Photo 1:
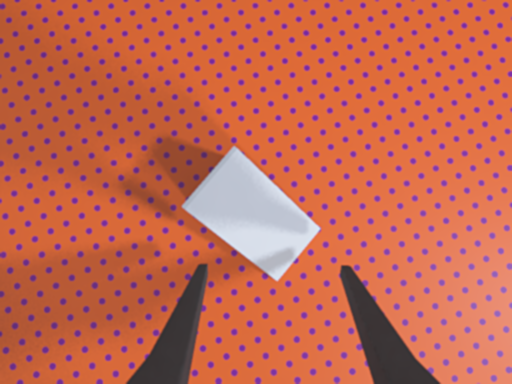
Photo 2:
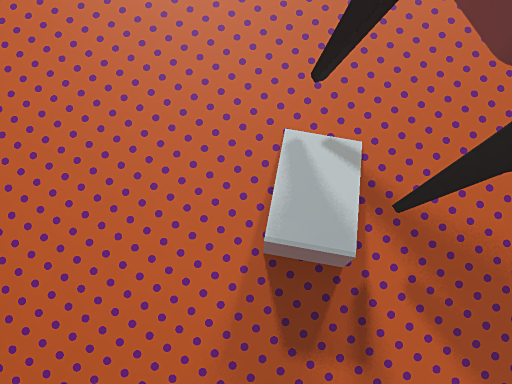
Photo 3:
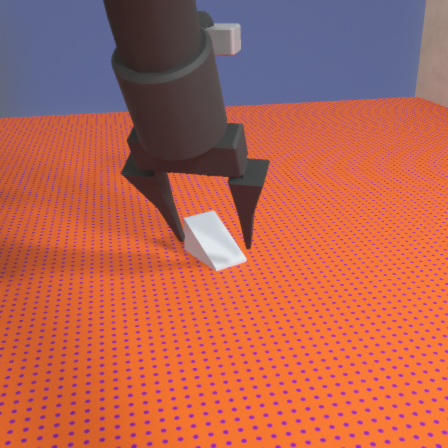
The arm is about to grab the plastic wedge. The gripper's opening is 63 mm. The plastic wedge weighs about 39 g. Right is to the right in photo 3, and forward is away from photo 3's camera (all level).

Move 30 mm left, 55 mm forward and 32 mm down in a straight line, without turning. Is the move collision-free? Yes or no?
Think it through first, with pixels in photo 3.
Path of the gripper's tip: [215, 243] to [188, 249]
Height above the table: 25 mm to -7 mm
After 33 mm, a finger hits the plastic wedge at [231, 251].
Answer: No
